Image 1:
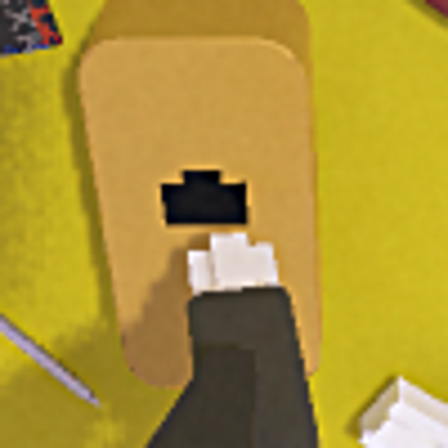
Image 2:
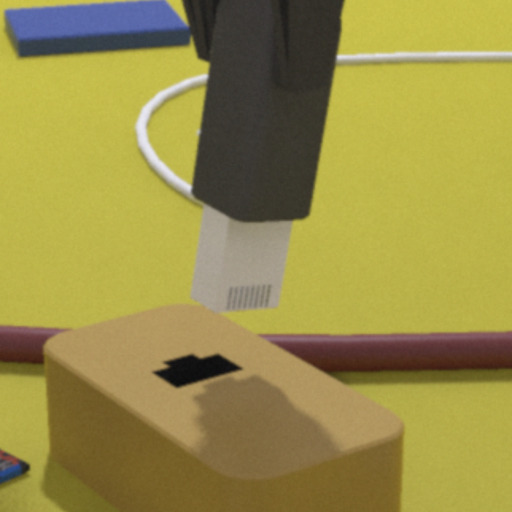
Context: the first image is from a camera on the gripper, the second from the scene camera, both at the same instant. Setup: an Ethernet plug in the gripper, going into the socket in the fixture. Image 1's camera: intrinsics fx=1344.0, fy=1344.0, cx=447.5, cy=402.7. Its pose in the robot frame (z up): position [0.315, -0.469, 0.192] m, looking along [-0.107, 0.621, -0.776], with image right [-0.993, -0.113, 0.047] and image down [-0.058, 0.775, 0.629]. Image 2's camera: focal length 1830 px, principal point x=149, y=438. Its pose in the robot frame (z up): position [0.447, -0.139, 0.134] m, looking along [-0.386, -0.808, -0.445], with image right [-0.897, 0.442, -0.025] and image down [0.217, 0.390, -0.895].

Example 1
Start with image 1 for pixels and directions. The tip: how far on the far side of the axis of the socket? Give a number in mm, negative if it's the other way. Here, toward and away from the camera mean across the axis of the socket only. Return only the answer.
2.4
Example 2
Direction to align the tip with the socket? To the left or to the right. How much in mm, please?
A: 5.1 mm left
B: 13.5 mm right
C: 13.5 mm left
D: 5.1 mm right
A
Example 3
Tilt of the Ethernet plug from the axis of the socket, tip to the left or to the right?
left
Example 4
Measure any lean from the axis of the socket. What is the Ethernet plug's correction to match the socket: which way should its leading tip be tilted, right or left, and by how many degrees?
Right, 10 degrees
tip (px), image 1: x=231, y=266
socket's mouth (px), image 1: x=205, y=204
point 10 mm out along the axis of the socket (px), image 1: x=198, y=241
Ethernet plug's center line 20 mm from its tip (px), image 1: x=245, y=353
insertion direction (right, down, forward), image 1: [-0.05, -0.63, 0.78]
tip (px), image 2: x=234, y=303
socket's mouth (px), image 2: x=197, y=370
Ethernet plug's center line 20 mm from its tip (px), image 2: x=254, y=174
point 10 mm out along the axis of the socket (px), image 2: x=196, y=309
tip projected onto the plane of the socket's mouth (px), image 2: x=234, y=371
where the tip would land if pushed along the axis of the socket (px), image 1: x=237, y=224
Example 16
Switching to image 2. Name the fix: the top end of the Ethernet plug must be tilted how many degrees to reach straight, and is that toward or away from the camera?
3 degrees toward the camera
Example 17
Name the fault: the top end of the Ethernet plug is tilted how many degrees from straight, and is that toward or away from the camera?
3 degrees away from the camera
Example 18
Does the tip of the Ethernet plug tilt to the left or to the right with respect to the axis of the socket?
left
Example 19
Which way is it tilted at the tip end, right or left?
left
